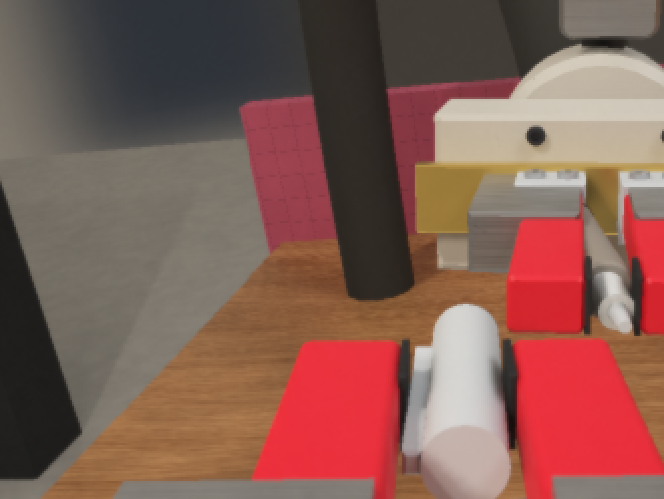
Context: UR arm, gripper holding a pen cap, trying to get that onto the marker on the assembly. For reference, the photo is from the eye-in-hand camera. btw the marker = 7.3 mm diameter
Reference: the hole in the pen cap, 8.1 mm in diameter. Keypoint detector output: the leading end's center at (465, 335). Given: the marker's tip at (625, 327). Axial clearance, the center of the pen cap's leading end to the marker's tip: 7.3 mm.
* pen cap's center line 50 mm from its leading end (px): (465, 463)
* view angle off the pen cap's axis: 17°
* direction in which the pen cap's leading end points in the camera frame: [0.00, -0.32, 0.95]
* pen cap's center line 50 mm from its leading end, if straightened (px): (476, 471)
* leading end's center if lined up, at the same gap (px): (633, 341)
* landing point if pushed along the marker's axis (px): (464, 321)
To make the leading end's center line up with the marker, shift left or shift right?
right
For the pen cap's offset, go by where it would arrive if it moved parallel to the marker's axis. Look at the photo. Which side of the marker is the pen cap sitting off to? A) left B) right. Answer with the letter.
A
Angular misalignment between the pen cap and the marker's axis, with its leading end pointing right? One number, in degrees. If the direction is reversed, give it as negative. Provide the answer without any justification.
1
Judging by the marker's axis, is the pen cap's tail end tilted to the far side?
no
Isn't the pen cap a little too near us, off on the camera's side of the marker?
Yes
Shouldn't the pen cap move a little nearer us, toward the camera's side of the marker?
No
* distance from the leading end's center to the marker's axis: 27 mm
